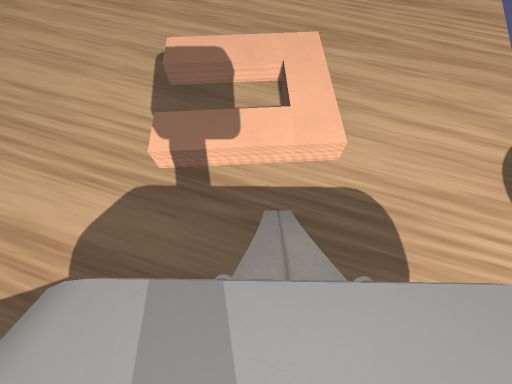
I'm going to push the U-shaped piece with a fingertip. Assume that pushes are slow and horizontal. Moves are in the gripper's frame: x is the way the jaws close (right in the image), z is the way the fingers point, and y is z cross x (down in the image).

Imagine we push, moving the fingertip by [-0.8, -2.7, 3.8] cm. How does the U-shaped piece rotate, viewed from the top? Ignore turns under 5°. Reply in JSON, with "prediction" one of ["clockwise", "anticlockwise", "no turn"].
{"prediction": "no turn"}
